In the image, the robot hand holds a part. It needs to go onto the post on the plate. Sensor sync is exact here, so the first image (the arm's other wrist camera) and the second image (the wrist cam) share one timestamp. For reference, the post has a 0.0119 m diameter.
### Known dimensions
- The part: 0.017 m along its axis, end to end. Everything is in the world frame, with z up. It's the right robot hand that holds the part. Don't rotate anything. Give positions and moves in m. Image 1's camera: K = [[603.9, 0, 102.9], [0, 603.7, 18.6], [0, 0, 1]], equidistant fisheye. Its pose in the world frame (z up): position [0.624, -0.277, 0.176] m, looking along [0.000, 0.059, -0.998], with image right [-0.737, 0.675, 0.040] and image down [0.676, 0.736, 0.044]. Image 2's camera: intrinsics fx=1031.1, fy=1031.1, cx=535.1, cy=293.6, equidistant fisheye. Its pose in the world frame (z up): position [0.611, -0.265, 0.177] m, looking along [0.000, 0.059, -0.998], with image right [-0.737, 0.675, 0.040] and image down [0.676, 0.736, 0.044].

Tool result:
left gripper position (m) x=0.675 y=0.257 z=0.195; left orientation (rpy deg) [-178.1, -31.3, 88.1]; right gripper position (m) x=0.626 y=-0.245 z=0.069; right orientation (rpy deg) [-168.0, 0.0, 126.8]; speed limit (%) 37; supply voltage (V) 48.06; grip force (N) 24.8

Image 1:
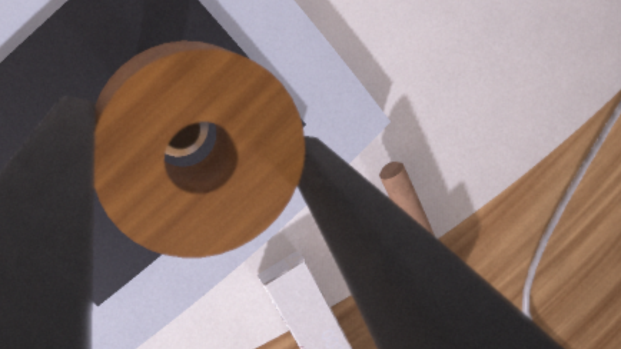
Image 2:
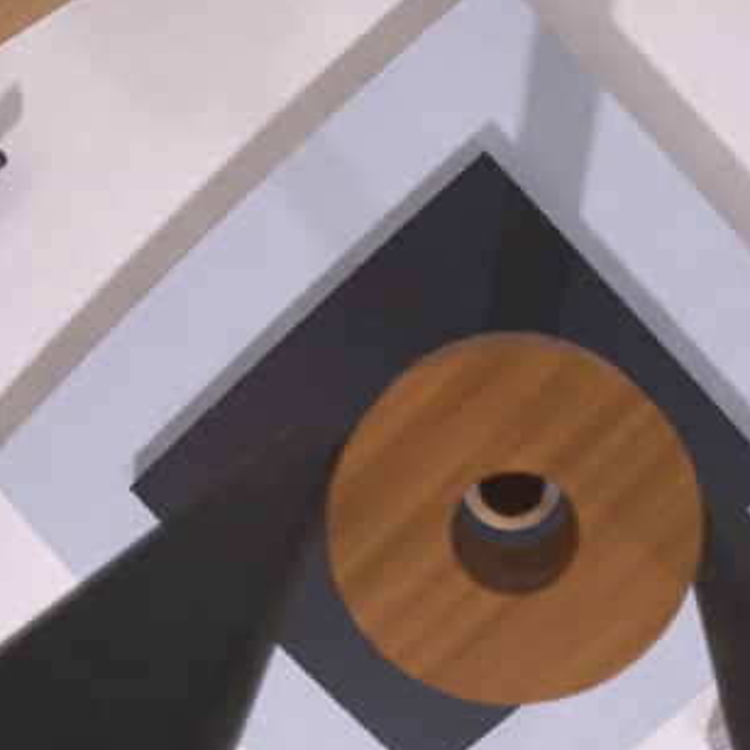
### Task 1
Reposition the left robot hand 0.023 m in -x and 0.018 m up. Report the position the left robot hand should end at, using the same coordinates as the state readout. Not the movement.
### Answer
x=0.652 y=0.257 z=0.213
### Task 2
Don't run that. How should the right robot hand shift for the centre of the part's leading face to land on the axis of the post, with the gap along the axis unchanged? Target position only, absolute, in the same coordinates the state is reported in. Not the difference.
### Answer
x=0.626 y=-0.245 z=0.069
